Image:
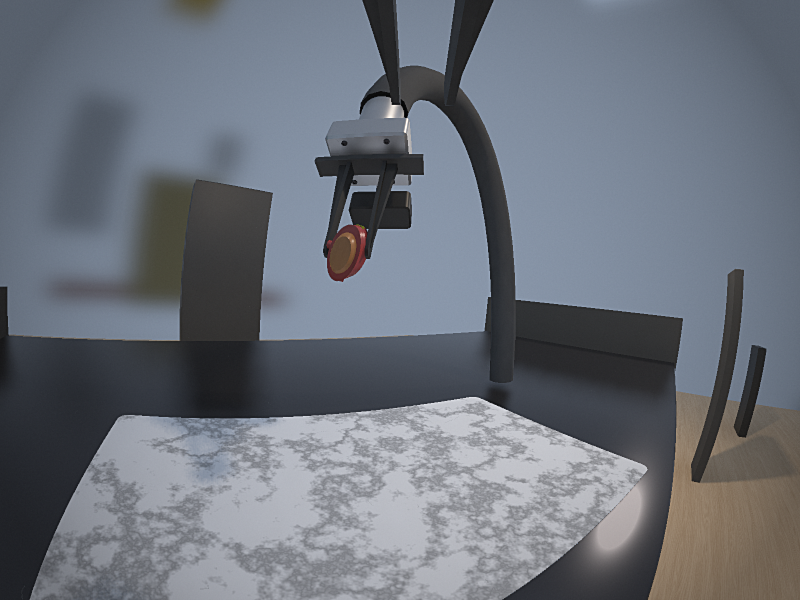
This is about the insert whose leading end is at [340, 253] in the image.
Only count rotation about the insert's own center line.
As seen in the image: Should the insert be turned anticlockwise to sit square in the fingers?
Yes
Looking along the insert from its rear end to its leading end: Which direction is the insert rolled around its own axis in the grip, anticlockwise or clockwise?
Anticlockwise
